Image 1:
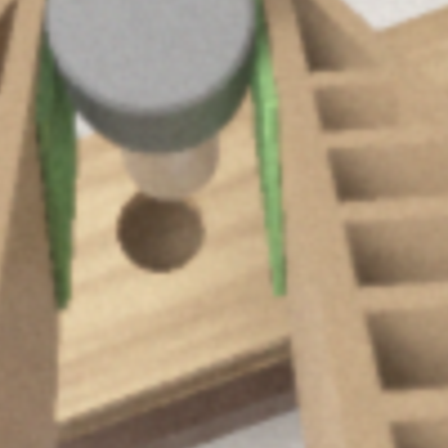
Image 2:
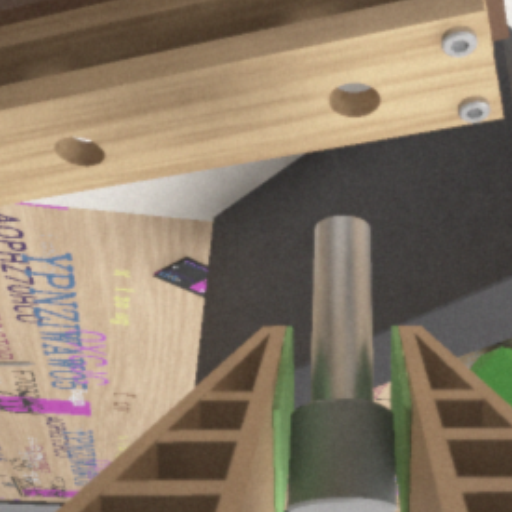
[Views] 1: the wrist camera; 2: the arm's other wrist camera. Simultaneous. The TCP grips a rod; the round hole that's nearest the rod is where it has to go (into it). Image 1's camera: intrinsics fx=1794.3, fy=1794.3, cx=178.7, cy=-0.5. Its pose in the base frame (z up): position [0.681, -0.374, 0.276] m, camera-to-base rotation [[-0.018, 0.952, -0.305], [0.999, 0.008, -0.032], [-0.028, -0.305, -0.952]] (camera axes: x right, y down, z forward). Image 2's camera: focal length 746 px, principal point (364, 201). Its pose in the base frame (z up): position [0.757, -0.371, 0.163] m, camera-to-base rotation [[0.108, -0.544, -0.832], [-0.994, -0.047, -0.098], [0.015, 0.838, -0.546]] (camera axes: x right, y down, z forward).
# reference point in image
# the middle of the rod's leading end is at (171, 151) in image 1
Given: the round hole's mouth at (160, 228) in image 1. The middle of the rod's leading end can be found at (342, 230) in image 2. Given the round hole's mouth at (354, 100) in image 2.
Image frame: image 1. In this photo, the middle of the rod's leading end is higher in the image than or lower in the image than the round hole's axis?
higher
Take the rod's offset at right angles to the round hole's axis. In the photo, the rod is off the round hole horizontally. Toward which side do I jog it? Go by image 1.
The left side
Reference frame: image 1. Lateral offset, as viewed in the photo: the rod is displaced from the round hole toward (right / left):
Right
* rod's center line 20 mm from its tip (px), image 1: (164, 104)
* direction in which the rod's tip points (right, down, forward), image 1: [0.03, 0.31, 0.95]
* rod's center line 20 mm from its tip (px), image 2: (342, 331)
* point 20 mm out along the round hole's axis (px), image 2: (355, 181)
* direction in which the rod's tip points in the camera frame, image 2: [-0.01, -0.84, 0.55]
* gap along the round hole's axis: 29.1 mm
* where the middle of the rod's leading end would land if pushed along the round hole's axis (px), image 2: (342, 108)
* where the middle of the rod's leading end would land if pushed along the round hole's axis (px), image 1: (179, 206)
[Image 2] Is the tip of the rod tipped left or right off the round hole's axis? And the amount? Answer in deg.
0°
